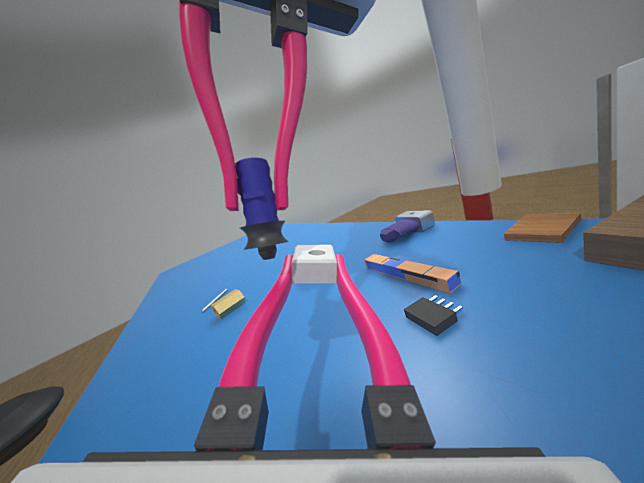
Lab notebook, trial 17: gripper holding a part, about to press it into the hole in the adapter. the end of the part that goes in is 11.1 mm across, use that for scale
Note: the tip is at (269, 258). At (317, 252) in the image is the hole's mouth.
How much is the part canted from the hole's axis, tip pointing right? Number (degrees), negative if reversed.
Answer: 8
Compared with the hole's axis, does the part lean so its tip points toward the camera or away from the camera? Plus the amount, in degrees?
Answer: toward, 14 degrees
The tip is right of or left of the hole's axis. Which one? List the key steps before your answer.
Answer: Tip at (269, 258), hole at (317, 252)
Gap along the axis ≈ 3.0 mm
Pushed straight in, it lands at (269, 263)
Its miss has a component of 47.6 px left
Scale that way ≈ 1.54 px/mm
Offset = 47.6 / 1.54 = 30.9 mm
Answer: left
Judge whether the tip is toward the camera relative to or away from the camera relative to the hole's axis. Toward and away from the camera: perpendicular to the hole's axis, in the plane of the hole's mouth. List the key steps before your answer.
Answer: Tip at (269, 258), hole at (317, 252)
Gap along the axis ≈ 3.0 mm
Pushed straight in, it lands at (269, 263)
Its miss has a component of 9.2 px toward the camera
Scale that way ≈ 0.52 px/mm
Offset = 9.2 / 0.52 = 17.7 mm
Answer: toward
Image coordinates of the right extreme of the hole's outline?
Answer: (325, 252)
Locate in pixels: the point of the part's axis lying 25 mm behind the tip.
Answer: (261, 218)
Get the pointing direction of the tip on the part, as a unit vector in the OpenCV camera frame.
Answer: [0.17, 0.98, 0.04]
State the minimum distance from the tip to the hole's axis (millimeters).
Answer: 35.7 mm
